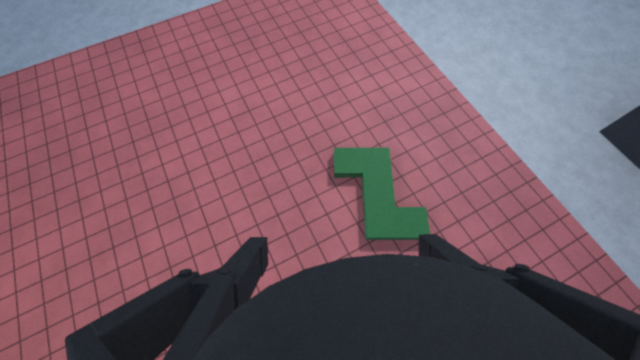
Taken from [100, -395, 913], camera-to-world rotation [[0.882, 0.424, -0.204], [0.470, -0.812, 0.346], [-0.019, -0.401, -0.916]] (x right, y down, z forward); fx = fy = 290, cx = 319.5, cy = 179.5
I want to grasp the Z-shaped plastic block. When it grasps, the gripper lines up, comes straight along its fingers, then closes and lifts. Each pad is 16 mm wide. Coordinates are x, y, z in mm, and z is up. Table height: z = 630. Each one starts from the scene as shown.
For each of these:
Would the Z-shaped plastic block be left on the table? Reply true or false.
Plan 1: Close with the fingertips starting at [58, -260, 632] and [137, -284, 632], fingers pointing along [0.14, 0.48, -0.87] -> true
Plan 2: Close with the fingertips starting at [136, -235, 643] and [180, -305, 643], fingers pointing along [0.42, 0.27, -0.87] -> true
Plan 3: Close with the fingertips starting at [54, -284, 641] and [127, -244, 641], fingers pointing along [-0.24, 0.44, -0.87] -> false
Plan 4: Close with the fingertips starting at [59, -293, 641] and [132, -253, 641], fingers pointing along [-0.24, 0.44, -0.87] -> false
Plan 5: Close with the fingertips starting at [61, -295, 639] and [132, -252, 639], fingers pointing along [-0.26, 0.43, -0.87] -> false
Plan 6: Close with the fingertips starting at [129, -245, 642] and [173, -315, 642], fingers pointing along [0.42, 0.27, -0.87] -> false
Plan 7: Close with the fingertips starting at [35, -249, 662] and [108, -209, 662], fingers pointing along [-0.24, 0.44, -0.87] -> true
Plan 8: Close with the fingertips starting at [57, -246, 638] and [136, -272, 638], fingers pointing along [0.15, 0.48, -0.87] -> true
